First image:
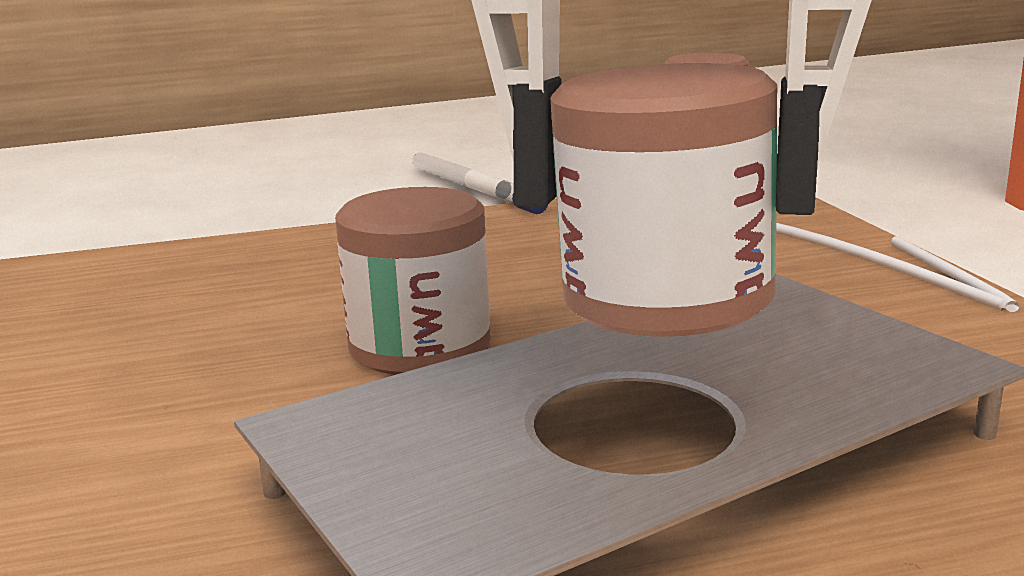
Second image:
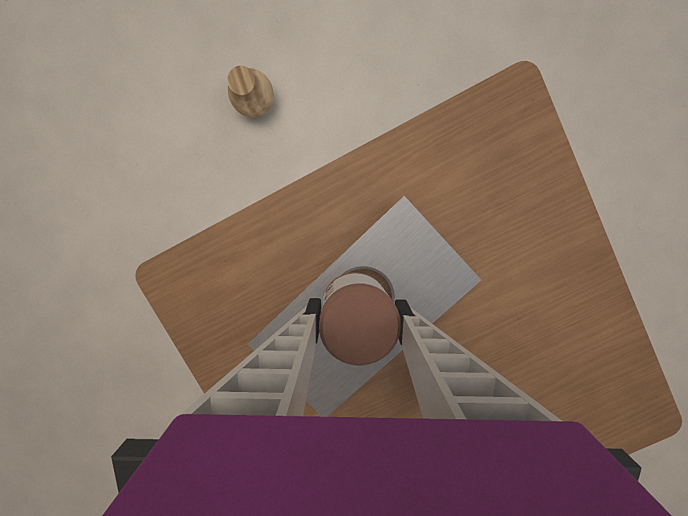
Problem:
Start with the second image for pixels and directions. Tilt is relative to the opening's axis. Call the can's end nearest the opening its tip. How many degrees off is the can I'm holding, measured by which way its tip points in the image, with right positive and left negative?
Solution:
-3°
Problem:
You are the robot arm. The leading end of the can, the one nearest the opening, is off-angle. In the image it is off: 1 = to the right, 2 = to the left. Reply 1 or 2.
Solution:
2
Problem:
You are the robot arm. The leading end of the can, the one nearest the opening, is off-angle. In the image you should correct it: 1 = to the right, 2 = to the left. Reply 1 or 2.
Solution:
1
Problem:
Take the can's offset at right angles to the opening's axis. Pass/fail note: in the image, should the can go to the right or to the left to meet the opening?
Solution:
To the right
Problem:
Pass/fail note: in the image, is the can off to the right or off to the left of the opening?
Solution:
Off to the left
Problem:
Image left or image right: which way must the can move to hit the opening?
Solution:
Image right
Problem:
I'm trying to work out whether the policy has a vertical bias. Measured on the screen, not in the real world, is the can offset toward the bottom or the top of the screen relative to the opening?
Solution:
Top
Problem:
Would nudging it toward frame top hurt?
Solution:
Yes
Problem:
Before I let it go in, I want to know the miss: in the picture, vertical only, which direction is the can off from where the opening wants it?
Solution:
Up
